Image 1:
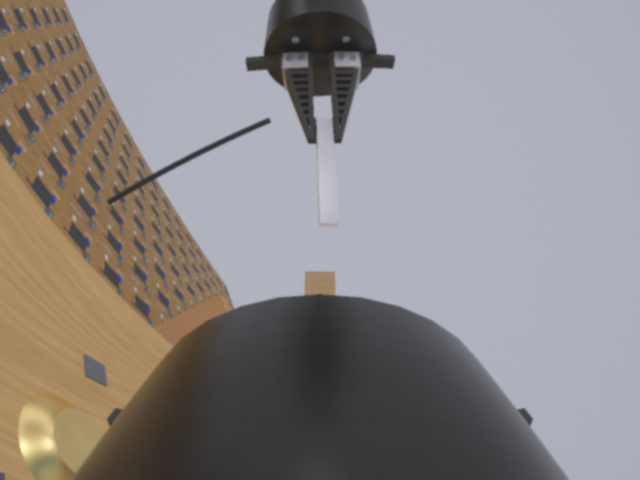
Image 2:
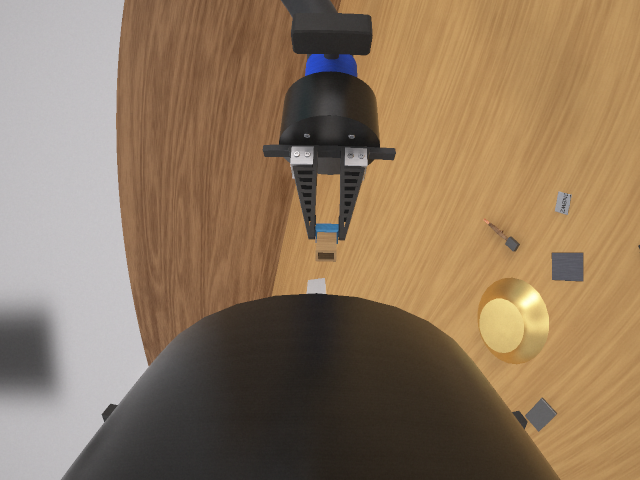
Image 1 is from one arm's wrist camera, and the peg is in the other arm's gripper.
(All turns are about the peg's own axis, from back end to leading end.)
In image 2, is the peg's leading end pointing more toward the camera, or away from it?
away
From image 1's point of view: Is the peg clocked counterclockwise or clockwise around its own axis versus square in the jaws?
clockwise
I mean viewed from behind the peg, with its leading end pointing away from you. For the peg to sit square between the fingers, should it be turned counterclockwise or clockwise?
clockwise
